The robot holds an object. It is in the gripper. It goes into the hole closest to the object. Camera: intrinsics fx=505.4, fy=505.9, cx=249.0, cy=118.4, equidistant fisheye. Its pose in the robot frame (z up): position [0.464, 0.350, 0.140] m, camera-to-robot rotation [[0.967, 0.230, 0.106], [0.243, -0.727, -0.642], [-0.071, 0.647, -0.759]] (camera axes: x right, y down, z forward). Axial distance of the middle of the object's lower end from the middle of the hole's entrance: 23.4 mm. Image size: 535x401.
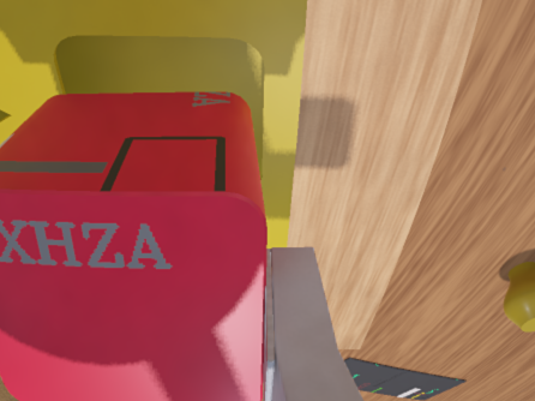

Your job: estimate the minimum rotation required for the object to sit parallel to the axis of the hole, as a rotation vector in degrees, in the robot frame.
[22, -1, 0]
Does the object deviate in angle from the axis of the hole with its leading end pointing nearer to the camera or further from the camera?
Further
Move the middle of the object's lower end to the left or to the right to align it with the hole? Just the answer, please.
Left
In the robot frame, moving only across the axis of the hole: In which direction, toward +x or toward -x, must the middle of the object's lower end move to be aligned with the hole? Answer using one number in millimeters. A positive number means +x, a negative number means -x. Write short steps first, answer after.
Move to the right ≈ -1.6 mm, along [1.00, -0.08, 0.00]
Move further from the camera ≈ -3.4 mm, along [-0.08, -1.00, 0.00]
x: -1.6 × 1.0 + -3.4 × -0.08 = -1.3 mm
Final answer: -1.3
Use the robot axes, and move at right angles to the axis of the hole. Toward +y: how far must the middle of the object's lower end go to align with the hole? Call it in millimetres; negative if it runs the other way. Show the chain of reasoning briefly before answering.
Move to the right ≈ -1.6 mm, along [1.00, -0.08, 0.00]
Move further from the camera ≈ -3.4 mm, along [-0.08, -1.00, 0.00]
y: -1.6 × -0.08 + -3.4 × -1.0 = 3.5 mm
Final answer: 3.5
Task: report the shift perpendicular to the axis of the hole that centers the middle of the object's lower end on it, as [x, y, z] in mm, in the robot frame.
[-1.3, 3.5, 0.0]
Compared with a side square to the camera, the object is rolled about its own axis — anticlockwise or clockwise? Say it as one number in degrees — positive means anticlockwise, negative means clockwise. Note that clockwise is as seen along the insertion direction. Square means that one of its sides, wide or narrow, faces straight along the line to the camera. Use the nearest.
19
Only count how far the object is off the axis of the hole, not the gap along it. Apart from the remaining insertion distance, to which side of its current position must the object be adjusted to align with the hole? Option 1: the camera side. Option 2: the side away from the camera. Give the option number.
1
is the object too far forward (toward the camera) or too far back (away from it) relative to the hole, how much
too far back, 3.4 mm
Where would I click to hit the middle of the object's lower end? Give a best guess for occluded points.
(148, 190)
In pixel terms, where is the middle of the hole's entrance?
(162, 122)
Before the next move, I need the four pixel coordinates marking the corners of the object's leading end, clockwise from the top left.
(37, 94), (251, 90), (250, 272), (67, 270)
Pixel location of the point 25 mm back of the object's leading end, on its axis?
(133, 242)
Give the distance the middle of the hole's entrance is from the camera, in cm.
15.0 cm
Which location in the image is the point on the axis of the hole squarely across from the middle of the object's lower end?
(144, 181)
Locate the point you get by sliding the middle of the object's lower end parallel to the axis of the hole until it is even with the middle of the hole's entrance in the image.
(165, 132)
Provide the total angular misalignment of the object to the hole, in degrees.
22
